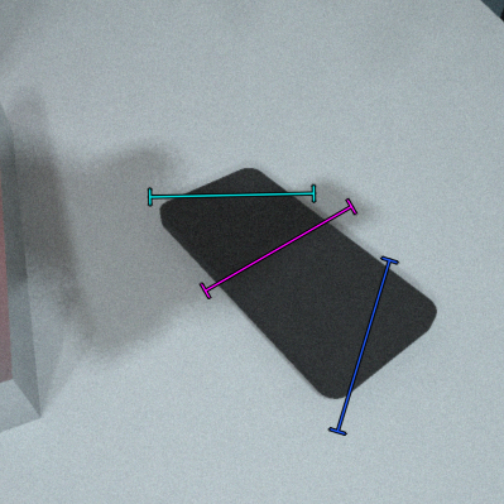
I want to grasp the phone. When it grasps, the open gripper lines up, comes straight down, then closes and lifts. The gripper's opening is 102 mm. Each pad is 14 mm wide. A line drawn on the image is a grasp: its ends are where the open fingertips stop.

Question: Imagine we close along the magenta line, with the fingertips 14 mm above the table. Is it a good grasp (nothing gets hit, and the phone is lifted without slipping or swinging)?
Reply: No
